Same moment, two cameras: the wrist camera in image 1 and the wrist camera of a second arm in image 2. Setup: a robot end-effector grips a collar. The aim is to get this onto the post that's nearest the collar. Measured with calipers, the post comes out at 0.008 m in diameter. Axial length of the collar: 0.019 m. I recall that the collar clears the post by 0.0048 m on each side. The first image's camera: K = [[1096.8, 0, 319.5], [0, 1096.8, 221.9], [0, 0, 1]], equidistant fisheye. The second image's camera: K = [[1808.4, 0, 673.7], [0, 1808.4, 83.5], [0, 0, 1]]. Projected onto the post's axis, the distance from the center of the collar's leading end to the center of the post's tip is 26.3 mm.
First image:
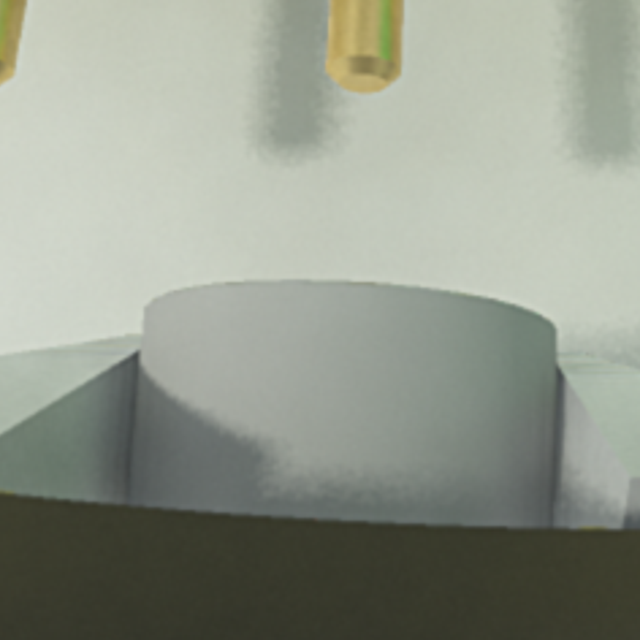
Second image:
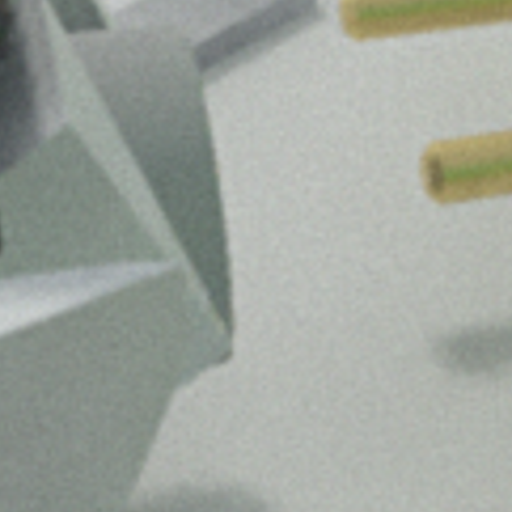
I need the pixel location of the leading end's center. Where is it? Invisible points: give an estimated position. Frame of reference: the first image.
[350, 326]
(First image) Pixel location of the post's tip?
[363, 83]
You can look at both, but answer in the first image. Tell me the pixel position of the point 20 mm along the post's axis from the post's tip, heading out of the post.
[353, 269]
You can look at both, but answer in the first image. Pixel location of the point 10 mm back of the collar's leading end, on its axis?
[344, 430]
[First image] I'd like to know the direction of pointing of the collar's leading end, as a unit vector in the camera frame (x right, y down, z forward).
[0.06, -0.96, 0.27]
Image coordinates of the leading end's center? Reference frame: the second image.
[201, 191]
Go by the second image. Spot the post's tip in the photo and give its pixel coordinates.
[424, 175]
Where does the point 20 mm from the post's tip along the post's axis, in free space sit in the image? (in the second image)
[257, 201]
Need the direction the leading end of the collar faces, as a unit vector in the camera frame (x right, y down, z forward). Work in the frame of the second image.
[0.92, -0.13, 0.36]
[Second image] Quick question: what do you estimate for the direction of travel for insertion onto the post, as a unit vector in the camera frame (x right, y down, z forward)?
[0.92, -0.13, 0.36]
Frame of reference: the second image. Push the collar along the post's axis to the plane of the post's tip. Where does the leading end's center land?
[424, 157]
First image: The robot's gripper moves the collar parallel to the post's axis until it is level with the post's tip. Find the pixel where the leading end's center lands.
[363, 73]
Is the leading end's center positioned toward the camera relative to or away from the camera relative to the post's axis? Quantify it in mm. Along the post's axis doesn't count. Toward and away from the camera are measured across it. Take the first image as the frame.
Toward, 2.6 mm
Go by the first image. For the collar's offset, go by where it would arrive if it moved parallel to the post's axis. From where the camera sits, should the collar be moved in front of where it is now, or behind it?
behind
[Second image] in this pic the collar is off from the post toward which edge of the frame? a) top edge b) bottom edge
a
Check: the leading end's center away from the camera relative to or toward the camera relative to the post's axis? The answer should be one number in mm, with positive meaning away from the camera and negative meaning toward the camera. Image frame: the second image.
-1.6
